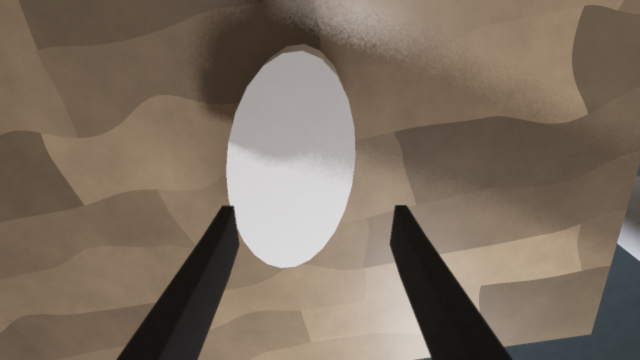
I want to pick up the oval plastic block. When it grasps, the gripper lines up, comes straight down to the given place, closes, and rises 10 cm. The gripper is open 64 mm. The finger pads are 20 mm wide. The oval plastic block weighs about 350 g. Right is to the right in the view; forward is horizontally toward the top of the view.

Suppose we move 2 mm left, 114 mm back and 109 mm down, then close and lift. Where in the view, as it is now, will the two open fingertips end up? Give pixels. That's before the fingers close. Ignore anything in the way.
(276, 257) and (349, 256)

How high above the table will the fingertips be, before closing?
13 mm

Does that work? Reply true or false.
false

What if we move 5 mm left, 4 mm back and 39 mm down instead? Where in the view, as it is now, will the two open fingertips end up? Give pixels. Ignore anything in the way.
(244, 187) and (366, 187)

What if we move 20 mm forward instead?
(230, 183) and (397, 183)

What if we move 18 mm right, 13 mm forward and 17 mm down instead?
(283, 178) and (428, 178)

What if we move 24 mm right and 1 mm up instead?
(295, 227) and (450, 227)
